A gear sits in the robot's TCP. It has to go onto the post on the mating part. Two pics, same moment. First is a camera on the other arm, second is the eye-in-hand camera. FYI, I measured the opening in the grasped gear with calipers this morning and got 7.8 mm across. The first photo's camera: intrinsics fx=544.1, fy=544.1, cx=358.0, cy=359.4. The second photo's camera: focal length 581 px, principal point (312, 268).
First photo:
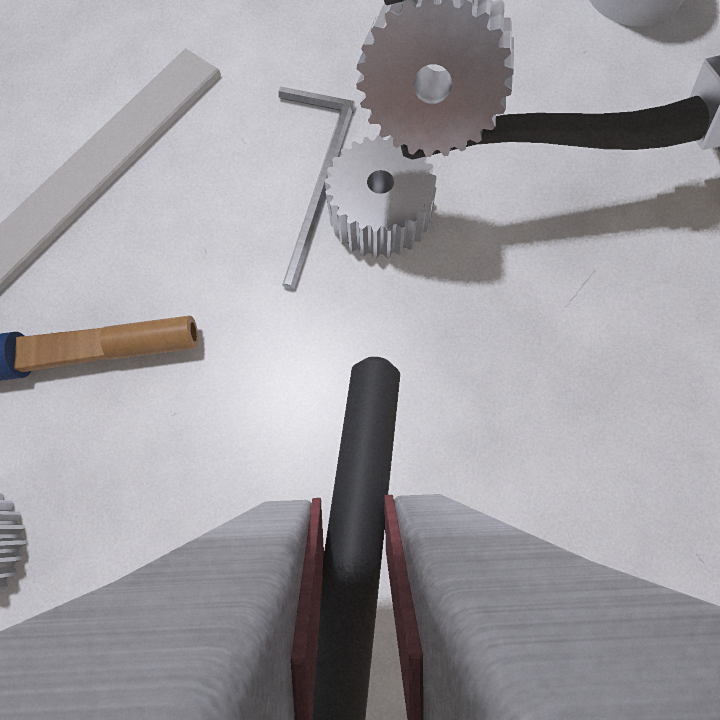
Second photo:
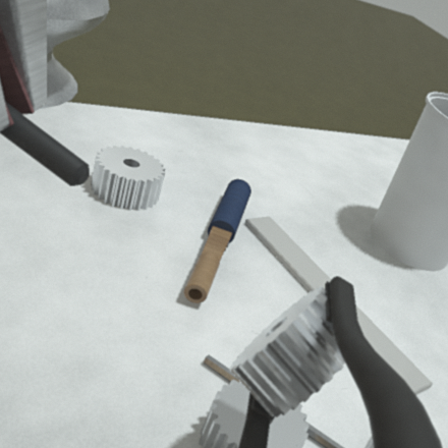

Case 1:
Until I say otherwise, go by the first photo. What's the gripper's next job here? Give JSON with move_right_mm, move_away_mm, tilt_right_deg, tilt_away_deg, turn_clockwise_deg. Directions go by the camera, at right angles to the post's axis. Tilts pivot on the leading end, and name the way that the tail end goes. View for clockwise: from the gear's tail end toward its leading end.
{"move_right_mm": -4.2, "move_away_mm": 2.4, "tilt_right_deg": -4, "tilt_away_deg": -12, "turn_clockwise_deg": 0}

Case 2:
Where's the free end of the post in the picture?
(376, 363)

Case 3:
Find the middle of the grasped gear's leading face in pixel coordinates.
(432, 84)

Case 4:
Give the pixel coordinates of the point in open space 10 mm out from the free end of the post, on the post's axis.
(383, 308)

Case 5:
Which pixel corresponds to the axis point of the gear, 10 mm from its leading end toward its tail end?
(437, 64)

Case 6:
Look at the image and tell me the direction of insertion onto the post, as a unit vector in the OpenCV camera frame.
[-0.13, 0.88, -0.47]

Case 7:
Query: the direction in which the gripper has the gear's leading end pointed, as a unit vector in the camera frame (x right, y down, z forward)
[-0.19, 0.75, -0.63]

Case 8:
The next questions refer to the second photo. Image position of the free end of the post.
(84, 178)

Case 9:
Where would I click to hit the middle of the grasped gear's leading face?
(276, 327)

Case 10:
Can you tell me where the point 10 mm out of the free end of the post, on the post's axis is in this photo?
(114, 201)

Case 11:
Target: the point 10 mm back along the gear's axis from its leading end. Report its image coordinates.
(301, 355)

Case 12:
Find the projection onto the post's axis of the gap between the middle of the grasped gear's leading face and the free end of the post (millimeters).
63.8

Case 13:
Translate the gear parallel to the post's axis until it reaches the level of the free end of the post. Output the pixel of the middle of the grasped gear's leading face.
(76, 176)

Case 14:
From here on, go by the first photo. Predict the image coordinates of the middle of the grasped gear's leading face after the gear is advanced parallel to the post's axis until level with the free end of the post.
(405, 358)
